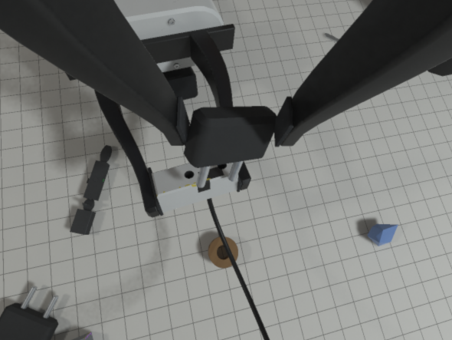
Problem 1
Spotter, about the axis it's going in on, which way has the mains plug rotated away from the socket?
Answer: Counterclockwise

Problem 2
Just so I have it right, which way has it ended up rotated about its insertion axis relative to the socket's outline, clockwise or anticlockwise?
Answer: Anticlockwise

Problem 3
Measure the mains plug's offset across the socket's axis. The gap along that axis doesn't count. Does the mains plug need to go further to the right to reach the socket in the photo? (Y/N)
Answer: N

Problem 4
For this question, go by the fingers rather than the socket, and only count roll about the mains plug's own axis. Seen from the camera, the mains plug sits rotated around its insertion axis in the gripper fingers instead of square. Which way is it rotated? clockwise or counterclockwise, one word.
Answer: counterclockwise

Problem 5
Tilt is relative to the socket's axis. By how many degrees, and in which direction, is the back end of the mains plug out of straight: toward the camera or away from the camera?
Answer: 14°, away from the camera

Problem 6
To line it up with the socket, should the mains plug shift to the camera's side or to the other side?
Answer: the other side

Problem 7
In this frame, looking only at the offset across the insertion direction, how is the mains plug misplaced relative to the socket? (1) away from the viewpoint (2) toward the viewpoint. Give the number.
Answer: 2

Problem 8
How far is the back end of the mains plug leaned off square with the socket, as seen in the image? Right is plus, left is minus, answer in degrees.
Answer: 16°

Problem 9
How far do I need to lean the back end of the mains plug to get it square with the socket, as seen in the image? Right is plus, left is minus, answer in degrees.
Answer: -16°
